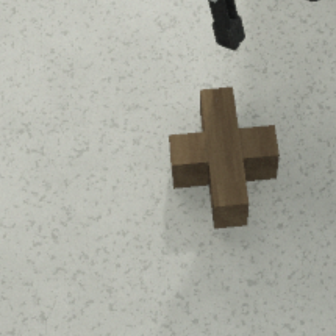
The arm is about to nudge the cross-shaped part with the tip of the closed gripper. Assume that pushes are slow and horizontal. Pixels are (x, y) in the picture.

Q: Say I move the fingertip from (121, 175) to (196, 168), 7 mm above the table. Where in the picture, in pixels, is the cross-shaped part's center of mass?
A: (223, 157)

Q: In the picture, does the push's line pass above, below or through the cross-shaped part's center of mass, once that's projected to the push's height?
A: Through it

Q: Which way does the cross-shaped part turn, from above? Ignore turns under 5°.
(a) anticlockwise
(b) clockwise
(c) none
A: c
